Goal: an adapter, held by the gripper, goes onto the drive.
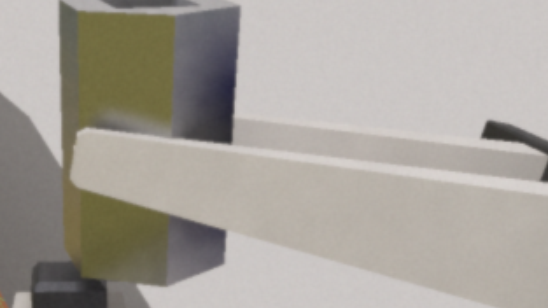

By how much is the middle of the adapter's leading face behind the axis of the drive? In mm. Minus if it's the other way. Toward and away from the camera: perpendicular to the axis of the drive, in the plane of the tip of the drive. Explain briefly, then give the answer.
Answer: Leading end at [142, 257], drive at [68, 271]
Gap along the axis ≈ 2.1 mm
Pushed straight on, it lands at [142, 268]
Its miss has a component of 2.3 px away from the viewer
Scale that way ≈ 1.99 px/mm
Offset = 2.3 / 1.99 = 1.2 mm
=> +1.2

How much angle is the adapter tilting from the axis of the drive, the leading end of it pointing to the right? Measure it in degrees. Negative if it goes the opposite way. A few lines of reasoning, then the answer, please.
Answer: Leading end at [142, 257]
30 mm back along its center line: [146, 73]
If it were straight, that would be at [146, 72]
The difference has a component of 0.5 px to the left
At about 6.44 px/mm, that's 0.5 / 6.44 = 0.1 mm
Its tail end leans asin(0.1 / 30) = 0° that way
=> 0

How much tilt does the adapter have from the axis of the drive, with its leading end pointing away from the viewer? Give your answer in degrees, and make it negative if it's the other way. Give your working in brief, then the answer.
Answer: Leading end at [142, 257]
30 mm back along its center line: [146, 73]
If it were straight, that would be at [146, 72]
The difference has a component of 1.0 px toward the viewer
At about 1.06 px/mm, that's 1.0 / 1.06 = 0.9 mm
Its tail end leans asin(0.9 / 30) = 2° that way, so its leading end points away from the viewer
=> +2

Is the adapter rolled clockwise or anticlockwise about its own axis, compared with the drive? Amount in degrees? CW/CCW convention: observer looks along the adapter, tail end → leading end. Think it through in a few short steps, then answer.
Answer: Across its leading end, its midline runs from [72, 263] to [210, 251]
Matched to the drive, that would run from [70, 258] to [214, 256]
So it's rolled about 11° anticlockwise
=> 11 degrees anticlockwise
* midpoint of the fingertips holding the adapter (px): [72, 136]
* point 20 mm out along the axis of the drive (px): [66, 152]
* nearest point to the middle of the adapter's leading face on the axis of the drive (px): [68, 259]
